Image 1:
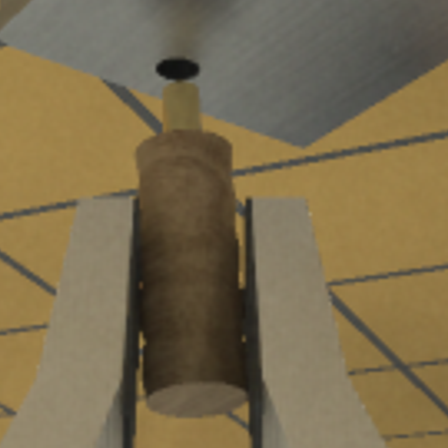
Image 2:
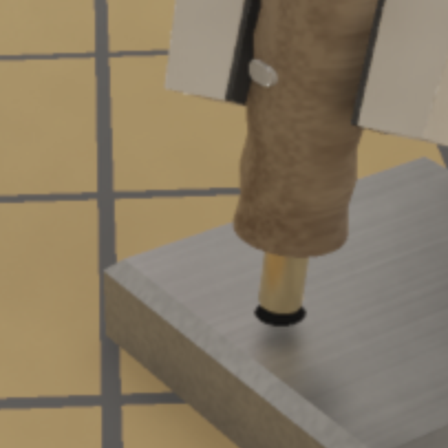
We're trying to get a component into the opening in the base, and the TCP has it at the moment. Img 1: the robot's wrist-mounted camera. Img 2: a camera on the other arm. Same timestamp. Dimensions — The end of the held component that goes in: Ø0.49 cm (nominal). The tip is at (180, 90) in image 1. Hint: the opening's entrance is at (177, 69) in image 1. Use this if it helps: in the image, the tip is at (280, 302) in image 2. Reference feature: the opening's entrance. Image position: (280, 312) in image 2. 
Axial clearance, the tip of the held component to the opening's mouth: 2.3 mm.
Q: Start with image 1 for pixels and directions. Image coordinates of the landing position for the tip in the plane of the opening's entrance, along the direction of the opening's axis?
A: (181, 75)
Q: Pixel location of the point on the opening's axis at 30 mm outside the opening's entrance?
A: (168, 293)
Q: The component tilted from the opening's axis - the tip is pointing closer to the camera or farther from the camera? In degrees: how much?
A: 2 degrees farther
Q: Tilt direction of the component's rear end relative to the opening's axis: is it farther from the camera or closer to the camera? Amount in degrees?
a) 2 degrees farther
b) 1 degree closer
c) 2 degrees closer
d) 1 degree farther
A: c
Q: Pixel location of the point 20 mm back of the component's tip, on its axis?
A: (188, 234)
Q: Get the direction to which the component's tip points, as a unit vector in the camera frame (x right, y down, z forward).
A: [-0.05, -0.79, 0.61]
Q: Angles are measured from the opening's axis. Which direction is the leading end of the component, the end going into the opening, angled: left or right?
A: left
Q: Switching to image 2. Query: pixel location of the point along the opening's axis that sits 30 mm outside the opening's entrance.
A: (289, 55)
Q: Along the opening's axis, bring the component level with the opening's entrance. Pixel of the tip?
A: (279, 320)
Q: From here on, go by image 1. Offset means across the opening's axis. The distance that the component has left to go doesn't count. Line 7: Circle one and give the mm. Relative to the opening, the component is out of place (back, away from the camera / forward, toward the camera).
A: Back, away from the camera, 1.4 mm
